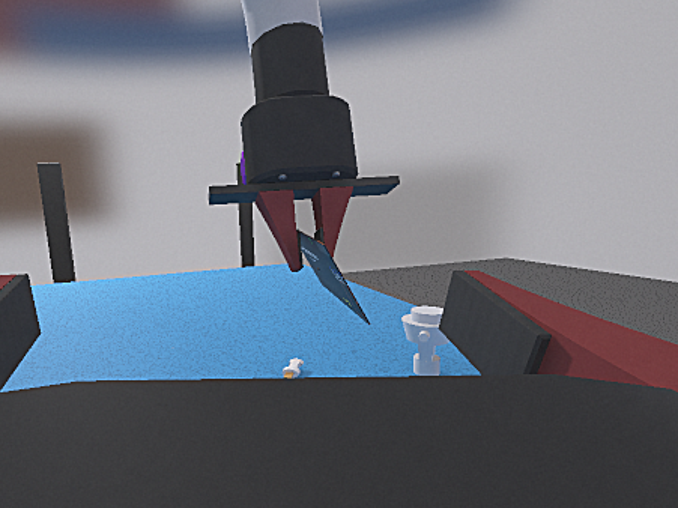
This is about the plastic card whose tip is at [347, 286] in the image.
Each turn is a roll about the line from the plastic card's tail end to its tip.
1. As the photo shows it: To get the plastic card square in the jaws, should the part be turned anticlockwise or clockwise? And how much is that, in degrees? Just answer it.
30° clockwise
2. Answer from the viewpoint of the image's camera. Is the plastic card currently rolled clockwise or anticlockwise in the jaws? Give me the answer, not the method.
anticlockwise
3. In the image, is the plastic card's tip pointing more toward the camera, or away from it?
toward
